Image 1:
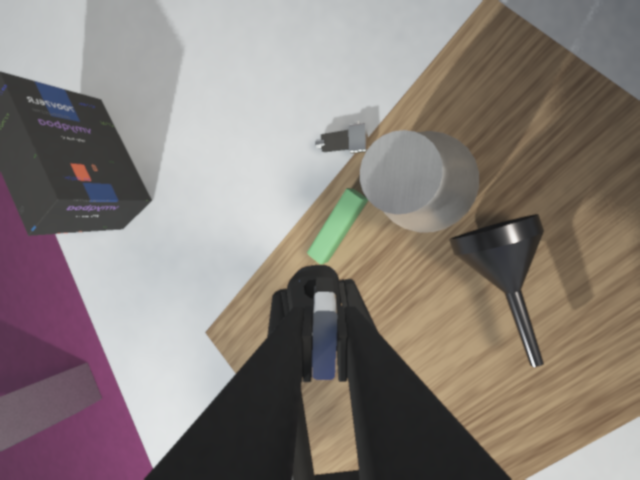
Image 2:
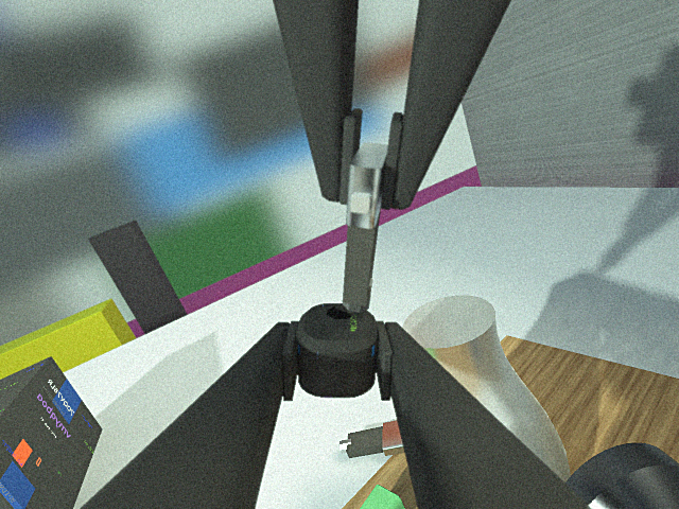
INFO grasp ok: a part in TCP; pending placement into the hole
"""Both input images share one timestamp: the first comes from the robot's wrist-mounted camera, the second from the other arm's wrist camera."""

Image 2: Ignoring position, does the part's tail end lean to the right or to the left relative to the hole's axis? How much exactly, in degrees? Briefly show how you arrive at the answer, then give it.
Tip at (356, 304)
30 mm back along its center line: (366, 204)
If it were straight, that would be at (358, 198)
The difference has a component of 7.4 px to the right
At about 4.07 px/mm, that's 7.4 / 4.07 = 1.8 mm
Its tail end leans asin(1.8 / 30) = 3° that way, so its tip points to the left
So: Right, 3 degrees
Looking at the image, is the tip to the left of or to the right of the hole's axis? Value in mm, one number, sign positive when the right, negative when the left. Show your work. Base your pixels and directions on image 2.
Tip at (356, 304), hole at (340, 312)
Gap along the axis ≈ 2.7 mm
Pushed straight in, it lands at (356, 312)
Its miss has a component of 16.0 px to the right
Scale that way ≈ 3.54 px/mm
Offset = 16.0 / 3.54 = 4.5 mm
So: +4.5
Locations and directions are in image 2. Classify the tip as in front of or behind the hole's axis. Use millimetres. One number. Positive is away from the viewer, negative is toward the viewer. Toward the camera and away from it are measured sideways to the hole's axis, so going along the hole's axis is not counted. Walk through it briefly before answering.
Image 2: tip at (356, 304), hole at (340, 312)
Image 1: tip at (323, 289), hole at (313, 289)
Let g be the gap along the axis, d the offset away from image 2's camera, and s the offset to the right in image 2
s ≈ 4.5 mm
In image 2 it looks 2.2 mm out along the axis: 0.87 g + 0.49 d - 0.01 s = 2.2
In image 1 it looks -1.6 mm out along the axis: 0.25 g - 0.81 d - 0.54 s = -1.6
Solving: g = 2.7 mm, d = -0.2 mm
So: -0.2
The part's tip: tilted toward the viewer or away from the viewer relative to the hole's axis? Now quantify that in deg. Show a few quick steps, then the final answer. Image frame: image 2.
Tip at (356, 304)
30 mm back along its center line: (366, 204)
If it were straight, that would be at (358, 198)
The difference has a component of 4.3 px toward the viewer
At about 0.88 px/mm, that's 4.3 / 0.88 = 4.9 mm
Its tail end leans asin(4.9 / 30) = 9° that way, so its tip points away from the viewer
So: Away, 9 degrees
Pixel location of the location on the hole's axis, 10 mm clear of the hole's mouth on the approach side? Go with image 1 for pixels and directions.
(310, 294)
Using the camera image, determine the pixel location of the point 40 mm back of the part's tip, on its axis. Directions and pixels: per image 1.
(324, 342)
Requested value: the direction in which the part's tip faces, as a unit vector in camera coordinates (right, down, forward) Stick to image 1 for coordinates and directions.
[-0.01, -0.23, 0.97]
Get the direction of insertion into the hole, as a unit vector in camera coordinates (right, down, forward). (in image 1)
[0.07, -0.07, 0.99]
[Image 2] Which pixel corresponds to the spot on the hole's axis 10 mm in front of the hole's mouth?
(340, 280)
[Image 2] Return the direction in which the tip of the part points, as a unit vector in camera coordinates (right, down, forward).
[-0.07, 0.87, 0.49]
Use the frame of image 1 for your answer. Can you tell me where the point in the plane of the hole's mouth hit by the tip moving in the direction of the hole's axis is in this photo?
(324, 288)
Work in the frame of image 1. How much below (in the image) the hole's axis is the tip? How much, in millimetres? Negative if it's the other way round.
-0.4
